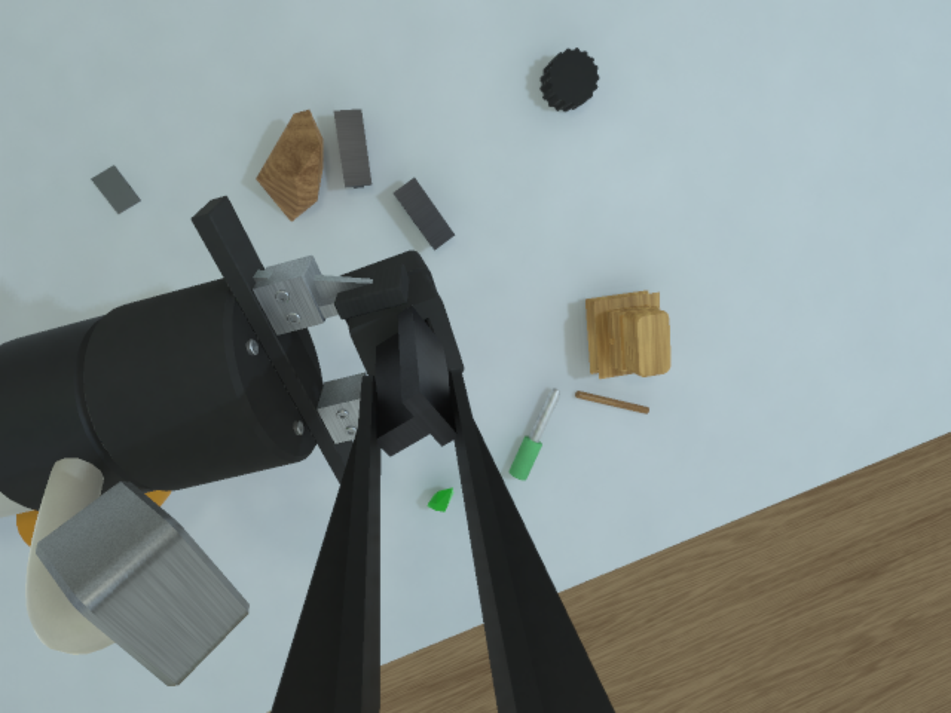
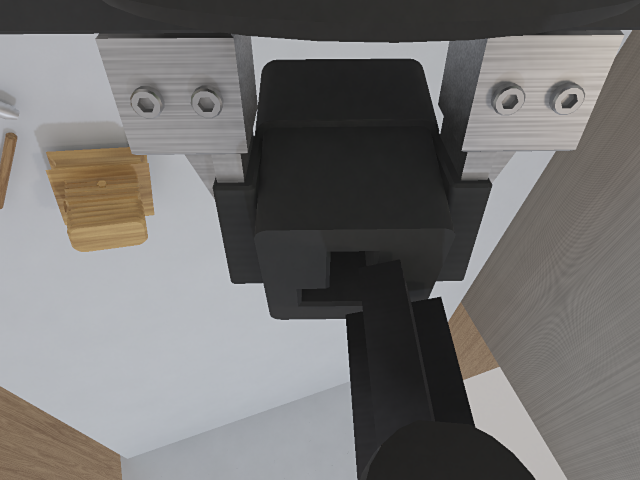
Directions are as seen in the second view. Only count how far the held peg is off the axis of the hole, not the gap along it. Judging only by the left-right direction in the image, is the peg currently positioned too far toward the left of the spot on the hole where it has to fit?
No
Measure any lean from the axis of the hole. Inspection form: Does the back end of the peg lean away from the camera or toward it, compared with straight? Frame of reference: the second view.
The back end leans 9° toward the camera.
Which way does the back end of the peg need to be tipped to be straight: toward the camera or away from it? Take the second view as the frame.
The back end needs to be tipped away from the camera.
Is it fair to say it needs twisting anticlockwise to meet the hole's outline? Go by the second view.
No
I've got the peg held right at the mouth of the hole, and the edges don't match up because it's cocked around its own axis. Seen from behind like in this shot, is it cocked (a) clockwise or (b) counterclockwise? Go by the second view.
b
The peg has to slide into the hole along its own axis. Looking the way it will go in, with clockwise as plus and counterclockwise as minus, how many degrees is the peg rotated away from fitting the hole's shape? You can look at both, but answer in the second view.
-17°
